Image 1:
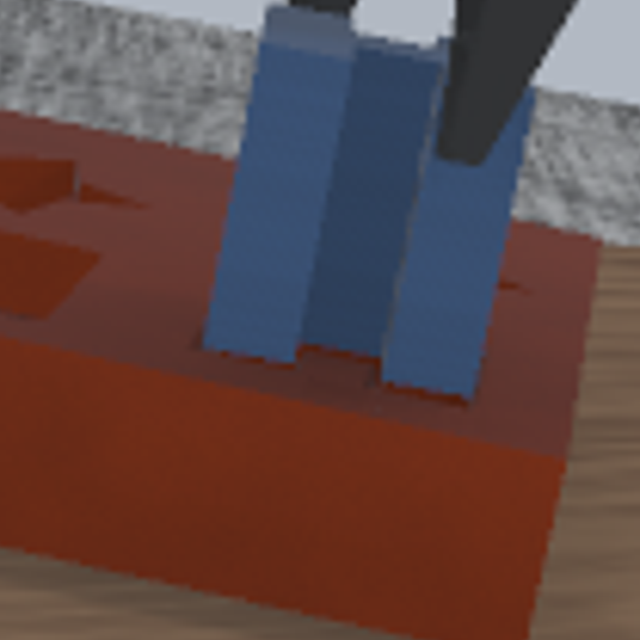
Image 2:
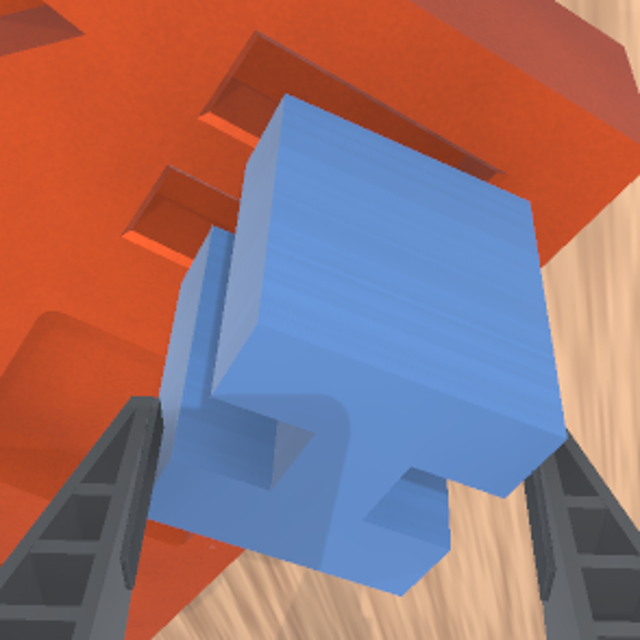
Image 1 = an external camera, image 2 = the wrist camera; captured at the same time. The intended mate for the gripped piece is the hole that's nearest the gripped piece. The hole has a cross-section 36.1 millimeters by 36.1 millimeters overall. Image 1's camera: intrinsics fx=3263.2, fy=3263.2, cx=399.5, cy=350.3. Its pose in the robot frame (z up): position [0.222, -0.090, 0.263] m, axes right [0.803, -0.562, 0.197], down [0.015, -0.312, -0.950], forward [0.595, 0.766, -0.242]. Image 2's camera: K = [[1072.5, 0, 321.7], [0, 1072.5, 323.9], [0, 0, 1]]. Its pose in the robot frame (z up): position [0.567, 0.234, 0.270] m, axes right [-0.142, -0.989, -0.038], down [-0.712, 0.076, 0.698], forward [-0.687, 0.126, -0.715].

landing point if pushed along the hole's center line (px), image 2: (348, 232)
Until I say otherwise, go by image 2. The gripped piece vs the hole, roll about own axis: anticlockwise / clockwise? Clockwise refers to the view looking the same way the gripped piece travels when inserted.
anticlockwise
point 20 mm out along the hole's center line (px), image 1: (374, 203)
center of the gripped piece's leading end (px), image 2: (348, 244)
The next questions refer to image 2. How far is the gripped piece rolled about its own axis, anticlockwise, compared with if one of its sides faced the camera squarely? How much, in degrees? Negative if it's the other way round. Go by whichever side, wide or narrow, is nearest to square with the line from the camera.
-26
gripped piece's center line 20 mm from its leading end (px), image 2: (344, 349)
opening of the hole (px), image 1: (346, 345)
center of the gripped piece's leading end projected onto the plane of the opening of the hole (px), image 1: (335, 356)
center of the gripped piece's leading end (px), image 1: (338, 338)
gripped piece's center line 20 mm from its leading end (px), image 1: (367, 194)
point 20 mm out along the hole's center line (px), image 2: (300, 308)
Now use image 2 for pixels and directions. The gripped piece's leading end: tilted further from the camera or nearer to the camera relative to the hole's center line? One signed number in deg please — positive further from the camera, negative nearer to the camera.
0
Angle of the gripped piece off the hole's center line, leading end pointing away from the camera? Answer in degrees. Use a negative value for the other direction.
0
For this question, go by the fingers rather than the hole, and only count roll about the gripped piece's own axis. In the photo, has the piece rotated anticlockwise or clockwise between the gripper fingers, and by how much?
It has rotated 26° clockwise between the fingers.
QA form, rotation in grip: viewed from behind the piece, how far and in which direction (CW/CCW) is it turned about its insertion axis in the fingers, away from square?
26° CW
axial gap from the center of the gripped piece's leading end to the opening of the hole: 2.5 mm
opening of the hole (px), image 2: (308, 206)
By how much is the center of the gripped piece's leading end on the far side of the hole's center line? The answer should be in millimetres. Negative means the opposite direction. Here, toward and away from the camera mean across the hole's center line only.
4.1
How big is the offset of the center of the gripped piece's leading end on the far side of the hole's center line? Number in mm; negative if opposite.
4.1
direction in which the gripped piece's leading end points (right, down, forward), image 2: [0.04, -0.70, 0.71]
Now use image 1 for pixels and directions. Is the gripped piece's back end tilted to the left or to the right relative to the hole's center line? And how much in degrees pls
0 degrees
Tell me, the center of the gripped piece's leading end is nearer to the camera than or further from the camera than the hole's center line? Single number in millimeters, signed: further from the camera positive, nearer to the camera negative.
-6.9
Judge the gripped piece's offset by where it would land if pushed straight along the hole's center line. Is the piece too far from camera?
No
